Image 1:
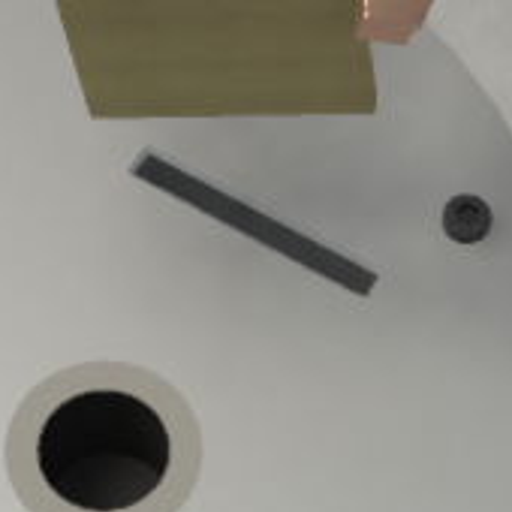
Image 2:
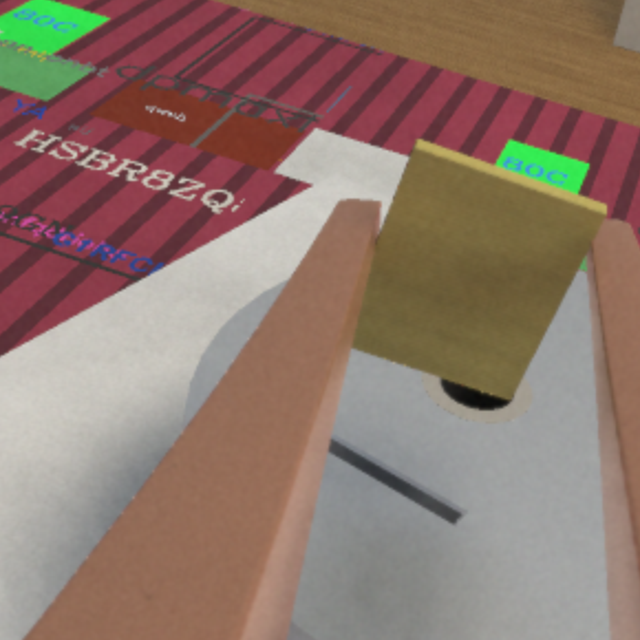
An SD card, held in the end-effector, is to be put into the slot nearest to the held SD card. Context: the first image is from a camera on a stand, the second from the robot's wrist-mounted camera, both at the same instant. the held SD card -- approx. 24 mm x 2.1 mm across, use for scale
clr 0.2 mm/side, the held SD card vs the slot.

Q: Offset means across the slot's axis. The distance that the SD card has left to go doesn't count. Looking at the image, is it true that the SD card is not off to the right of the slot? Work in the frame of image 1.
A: Yes

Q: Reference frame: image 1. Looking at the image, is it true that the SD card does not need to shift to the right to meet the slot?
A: No

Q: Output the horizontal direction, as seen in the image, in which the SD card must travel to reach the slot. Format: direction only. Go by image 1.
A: right

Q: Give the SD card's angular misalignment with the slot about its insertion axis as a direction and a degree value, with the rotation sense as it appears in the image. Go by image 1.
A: anticlockwise 27 deg

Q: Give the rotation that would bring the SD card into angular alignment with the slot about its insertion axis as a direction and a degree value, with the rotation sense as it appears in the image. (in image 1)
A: clockwise 27 deg

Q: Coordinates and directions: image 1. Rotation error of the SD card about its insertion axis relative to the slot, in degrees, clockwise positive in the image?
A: -27

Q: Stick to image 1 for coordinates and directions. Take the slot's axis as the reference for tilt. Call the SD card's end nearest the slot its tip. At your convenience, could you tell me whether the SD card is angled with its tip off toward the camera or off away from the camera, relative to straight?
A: Toward

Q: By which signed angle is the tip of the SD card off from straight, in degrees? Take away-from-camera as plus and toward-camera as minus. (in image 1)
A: -5°

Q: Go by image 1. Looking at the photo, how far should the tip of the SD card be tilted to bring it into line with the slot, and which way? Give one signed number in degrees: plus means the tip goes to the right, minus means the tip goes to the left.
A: -8°

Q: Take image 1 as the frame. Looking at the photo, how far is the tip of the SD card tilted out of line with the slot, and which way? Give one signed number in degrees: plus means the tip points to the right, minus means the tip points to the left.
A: 8°
